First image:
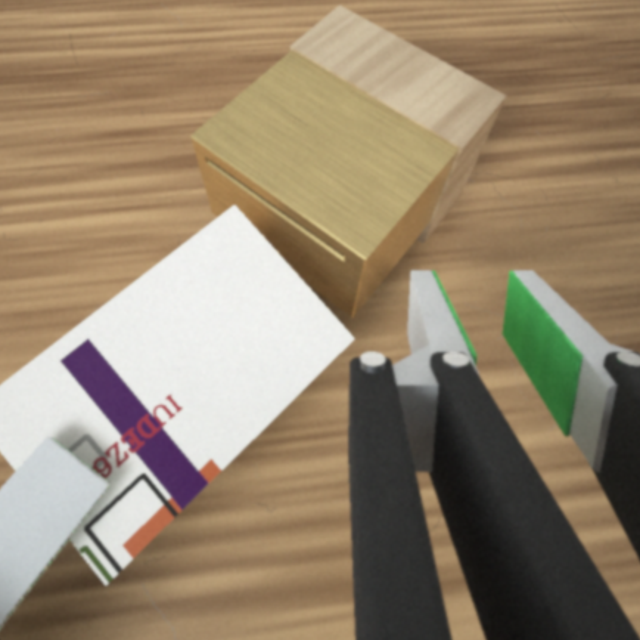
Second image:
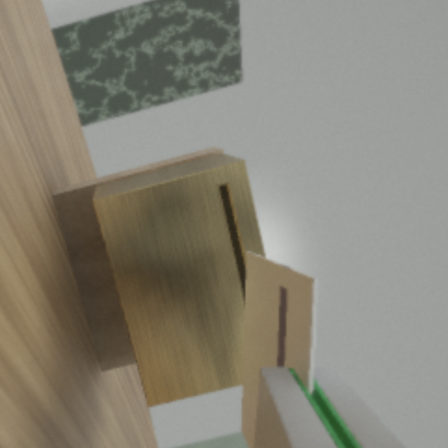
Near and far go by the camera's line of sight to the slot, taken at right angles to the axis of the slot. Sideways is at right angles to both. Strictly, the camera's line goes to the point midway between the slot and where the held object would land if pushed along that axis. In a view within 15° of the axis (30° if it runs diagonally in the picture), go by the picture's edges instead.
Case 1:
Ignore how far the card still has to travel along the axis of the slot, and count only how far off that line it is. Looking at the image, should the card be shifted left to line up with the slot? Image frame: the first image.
Yes

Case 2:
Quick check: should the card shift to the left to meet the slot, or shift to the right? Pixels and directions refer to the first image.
It should shift to the left.

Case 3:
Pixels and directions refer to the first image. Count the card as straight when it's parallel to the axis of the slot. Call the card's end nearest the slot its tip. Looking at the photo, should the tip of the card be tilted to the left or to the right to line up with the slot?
To the left.

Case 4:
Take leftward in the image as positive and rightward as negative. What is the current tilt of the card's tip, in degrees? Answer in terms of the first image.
-6.3°

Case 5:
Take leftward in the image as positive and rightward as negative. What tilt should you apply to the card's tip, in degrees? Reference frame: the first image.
6.3°

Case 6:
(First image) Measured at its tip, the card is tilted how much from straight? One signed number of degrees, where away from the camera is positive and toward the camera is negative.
-2.9°

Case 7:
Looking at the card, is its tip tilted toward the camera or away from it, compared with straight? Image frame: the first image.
toward

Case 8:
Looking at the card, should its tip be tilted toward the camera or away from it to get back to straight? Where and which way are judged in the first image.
away
